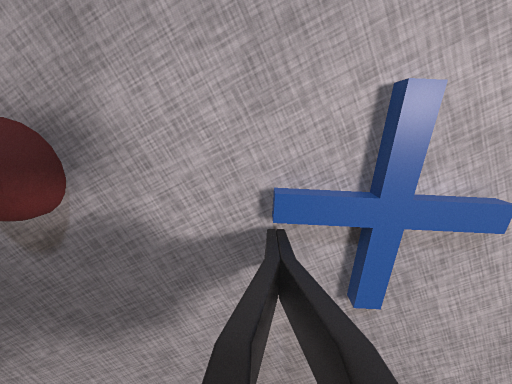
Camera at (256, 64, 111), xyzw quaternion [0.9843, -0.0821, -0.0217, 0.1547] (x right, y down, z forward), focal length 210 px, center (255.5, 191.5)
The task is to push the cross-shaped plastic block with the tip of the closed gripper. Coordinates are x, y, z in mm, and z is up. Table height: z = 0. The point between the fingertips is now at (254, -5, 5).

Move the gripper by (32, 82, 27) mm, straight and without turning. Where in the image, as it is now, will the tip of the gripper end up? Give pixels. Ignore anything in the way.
(341, 65)

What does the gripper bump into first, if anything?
The cross-shaped plastic block

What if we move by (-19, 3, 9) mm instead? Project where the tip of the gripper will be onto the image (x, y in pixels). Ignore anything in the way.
(240, 257)
